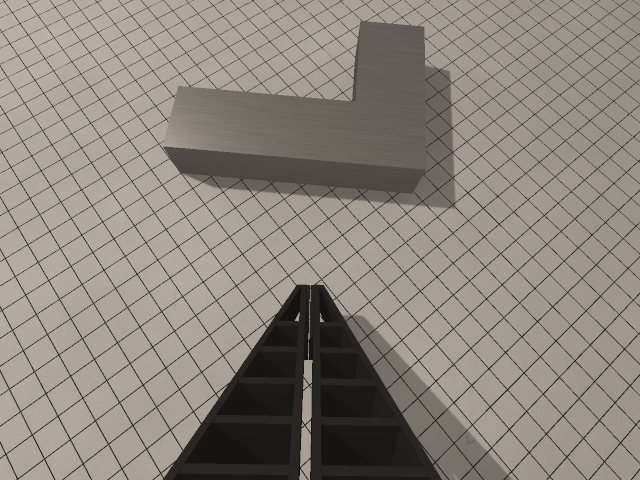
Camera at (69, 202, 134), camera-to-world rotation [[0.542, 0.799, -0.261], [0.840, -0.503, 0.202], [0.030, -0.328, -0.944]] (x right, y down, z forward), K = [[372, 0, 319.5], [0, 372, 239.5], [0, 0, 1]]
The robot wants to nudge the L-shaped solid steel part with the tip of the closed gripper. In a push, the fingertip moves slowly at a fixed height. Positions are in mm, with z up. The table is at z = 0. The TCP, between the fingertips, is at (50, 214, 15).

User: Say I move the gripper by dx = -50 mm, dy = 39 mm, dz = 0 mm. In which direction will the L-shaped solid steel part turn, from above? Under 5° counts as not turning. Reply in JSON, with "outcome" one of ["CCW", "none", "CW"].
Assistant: {"outcome": "none"}

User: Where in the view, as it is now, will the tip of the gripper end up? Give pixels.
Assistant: (326, 131)

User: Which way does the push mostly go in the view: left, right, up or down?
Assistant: up

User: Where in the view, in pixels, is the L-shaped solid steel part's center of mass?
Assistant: (326, 121)
